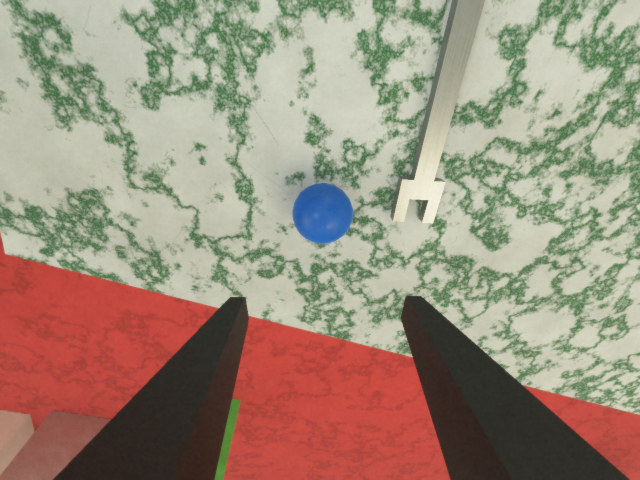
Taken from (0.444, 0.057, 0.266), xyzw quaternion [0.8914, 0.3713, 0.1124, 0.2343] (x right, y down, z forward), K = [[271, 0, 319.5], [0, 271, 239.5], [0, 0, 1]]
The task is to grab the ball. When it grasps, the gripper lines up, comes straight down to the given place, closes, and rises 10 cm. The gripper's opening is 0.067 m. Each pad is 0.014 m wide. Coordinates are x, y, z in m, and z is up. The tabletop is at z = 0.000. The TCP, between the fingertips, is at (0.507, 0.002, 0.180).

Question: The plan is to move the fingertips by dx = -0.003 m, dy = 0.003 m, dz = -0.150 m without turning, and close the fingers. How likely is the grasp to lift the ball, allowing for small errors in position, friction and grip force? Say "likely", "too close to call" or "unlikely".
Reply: unlikely

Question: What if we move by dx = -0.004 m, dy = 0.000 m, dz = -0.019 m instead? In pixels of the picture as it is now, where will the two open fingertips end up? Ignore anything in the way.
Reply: (248, 275) and (386, 274)

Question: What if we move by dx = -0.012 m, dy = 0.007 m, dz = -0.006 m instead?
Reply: (237, 275) and (396, 274)
